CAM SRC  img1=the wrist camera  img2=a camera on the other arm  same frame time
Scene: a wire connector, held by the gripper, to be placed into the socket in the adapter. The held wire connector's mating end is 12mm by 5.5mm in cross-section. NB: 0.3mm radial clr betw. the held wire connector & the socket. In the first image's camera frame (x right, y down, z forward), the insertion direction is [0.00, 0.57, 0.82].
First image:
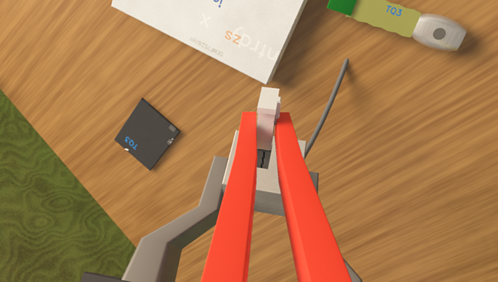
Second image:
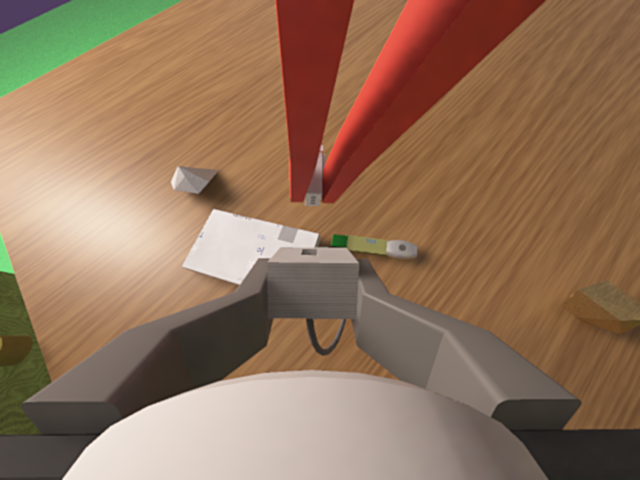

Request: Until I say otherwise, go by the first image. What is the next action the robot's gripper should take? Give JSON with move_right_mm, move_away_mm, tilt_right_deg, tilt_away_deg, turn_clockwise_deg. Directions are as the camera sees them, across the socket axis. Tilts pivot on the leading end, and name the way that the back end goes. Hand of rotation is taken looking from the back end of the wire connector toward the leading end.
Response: {"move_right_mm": -0.4, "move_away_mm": 6.3, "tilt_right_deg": -2, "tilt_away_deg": -19, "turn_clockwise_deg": 3}

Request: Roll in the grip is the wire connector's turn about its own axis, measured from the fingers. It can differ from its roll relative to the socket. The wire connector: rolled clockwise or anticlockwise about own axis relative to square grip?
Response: Clockwise
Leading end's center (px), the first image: (264, 139)
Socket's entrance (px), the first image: (263, 154)
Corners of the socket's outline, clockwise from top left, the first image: (258, 141), (272, 143), (267, 169), (252, 166)
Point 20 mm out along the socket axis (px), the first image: (264, 125)
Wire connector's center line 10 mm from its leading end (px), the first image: (267, 116)
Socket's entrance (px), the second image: (309, 251)
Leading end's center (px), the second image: (313, 200)
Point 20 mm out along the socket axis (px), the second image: (310, 200)
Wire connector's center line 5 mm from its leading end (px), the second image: (313, 187)
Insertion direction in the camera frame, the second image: [-0.02, 0.99, 0.14]
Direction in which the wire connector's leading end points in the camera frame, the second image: [0.00, 0.98, -0.18]
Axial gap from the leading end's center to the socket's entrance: 19.9 mm
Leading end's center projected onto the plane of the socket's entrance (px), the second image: (312, 255)
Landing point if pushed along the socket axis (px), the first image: (263, 168)

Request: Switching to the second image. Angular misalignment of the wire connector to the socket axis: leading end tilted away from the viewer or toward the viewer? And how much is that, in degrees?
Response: 19° toward
